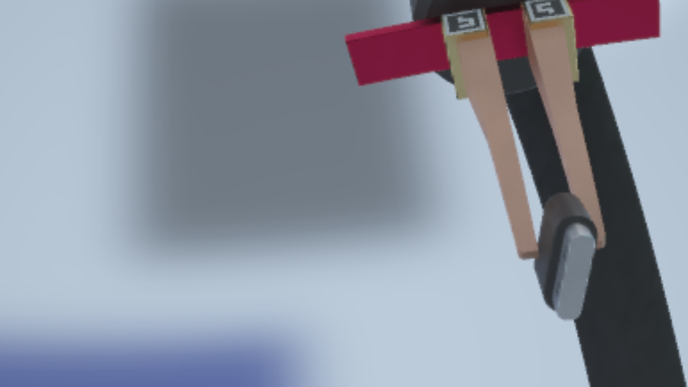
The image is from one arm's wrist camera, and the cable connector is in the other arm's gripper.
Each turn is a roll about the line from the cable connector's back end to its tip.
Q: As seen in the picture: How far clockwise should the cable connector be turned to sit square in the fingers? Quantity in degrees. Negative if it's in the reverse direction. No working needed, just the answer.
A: -18

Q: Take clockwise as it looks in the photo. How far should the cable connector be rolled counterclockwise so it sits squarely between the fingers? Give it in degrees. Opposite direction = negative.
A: +18

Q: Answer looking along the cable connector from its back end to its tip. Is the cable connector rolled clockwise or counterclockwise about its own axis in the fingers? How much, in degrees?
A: 18° counterclockwise

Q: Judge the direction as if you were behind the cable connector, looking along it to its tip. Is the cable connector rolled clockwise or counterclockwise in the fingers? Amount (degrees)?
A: 18° counterclockwise
